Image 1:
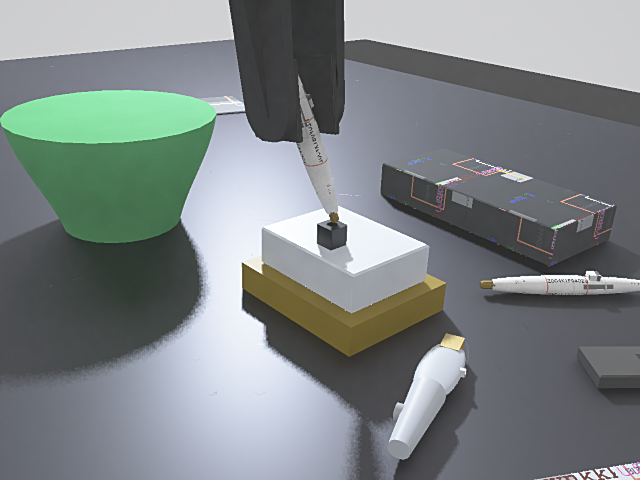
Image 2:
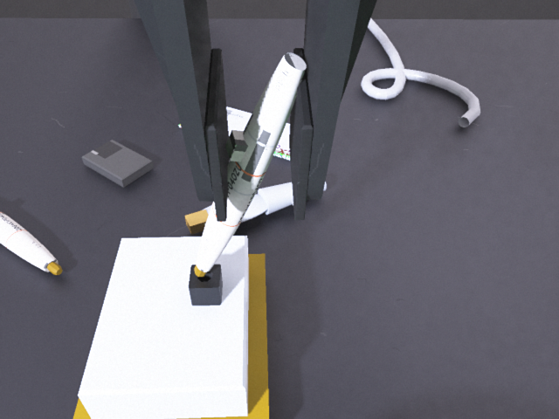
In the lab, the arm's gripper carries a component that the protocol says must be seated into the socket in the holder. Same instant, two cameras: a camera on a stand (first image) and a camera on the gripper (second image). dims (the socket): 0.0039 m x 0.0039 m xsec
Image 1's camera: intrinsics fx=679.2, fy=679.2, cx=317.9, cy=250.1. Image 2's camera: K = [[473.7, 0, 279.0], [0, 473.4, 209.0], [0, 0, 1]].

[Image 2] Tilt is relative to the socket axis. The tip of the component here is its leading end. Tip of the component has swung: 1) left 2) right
1

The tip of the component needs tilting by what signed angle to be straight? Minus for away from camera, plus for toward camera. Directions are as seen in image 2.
+8°

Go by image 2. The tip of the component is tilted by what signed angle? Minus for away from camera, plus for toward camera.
-8°

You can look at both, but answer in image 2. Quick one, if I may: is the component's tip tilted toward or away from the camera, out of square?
Away

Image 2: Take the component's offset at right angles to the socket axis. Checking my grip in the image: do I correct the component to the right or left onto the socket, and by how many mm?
Right, 1.4 mm
